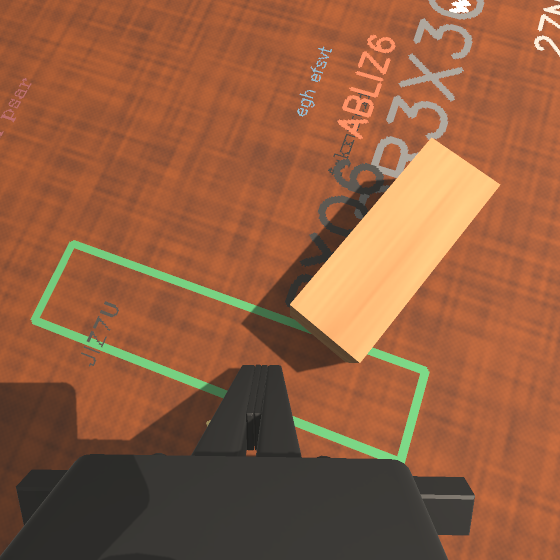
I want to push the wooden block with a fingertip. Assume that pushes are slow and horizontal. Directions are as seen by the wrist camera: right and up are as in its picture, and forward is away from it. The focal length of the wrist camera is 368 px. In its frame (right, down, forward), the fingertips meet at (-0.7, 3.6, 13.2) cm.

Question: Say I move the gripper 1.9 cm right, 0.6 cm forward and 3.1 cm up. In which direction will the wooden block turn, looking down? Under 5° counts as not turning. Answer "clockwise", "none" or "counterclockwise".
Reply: clockwise
